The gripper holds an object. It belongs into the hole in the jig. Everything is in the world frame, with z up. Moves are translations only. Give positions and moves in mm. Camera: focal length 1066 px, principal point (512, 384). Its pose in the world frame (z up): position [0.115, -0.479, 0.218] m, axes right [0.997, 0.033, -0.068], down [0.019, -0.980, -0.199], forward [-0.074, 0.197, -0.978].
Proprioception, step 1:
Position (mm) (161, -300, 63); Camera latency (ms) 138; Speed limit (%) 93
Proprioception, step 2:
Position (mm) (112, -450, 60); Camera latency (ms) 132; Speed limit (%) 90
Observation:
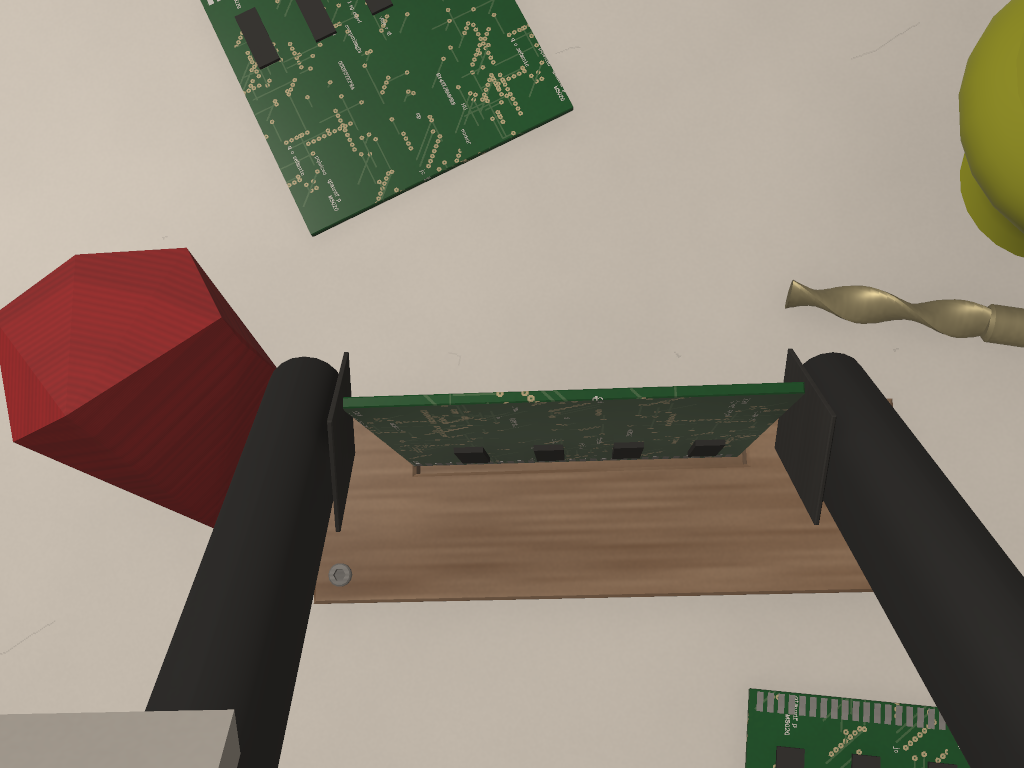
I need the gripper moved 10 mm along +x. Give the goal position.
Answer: (122, -450, 60)

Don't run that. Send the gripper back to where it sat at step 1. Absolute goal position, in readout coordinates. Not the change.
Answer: (161, -300, 63)

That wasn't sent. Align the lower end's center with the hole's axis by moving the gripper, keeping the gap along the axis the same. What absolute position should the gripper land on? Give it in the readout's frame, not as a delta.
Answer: (113, -450, 60)
